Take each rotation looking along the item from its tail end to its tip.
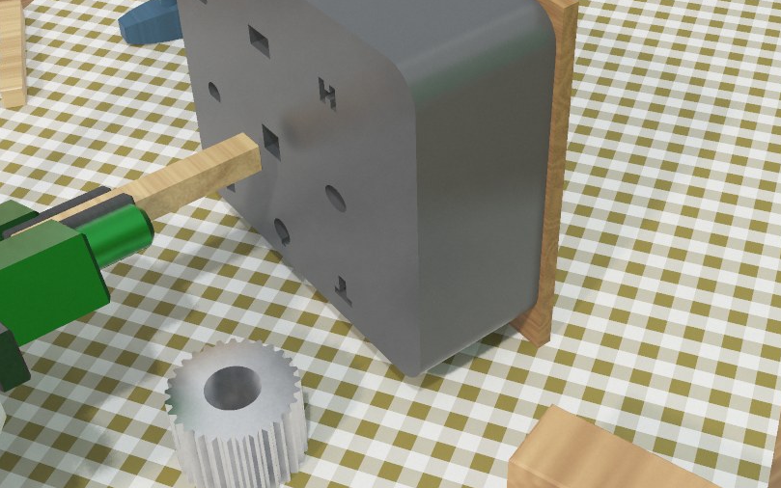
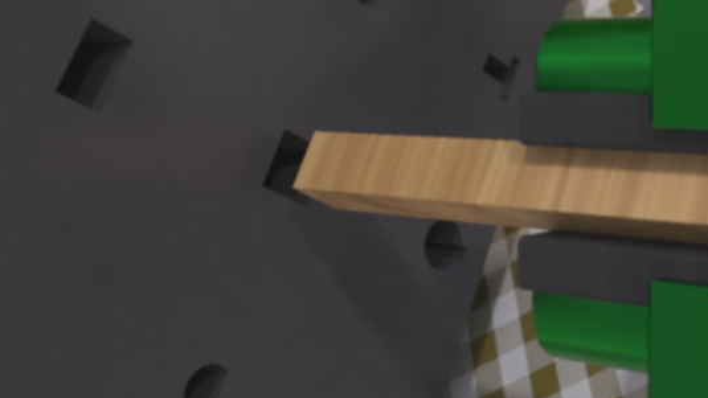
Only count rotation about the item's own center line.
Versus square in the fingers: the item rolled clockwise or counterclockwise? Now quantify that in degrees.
Clockwise, 25 degrees
